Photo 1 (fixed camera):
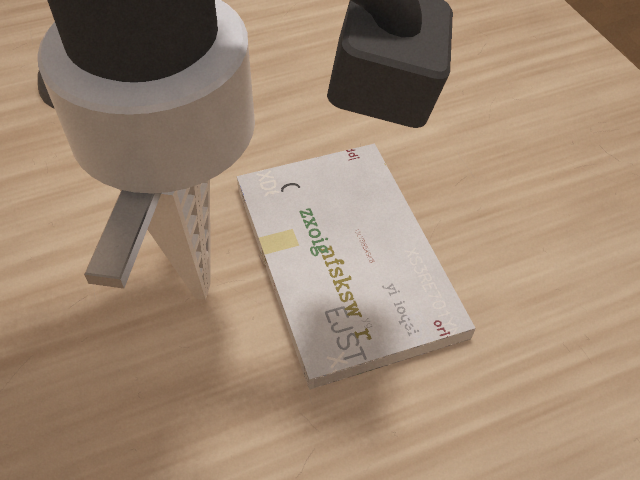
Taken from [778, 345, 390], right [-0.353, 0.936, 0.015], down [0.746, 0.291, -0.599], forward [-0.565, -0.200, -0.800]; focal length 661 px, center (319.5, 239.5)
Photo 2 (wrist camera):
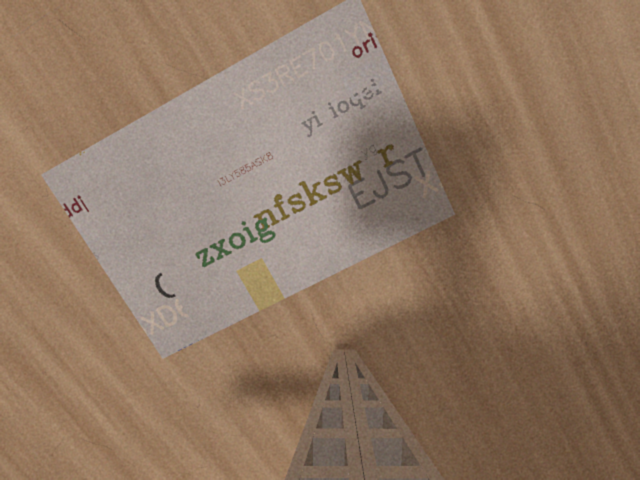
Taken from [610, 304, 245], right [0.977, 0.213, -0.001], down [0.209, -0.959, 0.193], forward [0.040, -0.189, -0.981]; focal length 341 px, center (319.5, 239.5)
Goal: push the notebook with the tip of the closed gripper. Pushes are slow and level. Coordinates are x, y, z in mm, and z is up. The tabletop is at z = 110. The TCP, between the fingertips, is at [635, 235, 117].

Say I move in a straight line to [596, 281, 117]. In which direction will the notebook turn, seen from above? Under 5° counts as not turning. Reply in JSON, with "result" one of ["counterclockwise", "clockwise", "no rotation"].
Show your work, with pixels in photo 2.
The push goes from [343, 355] to [271, 225].
In photo 2, it goes mostly up.
The center of mass is at [253, 193].
The push's line passes through the center of mass.
Pushing up, through the center of mass, slides it with almost no turn.
Answer: {"result": "no rotation"}

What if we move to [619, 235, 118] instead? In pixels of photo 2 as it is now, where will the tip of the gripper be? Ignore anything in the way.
[305, 349]
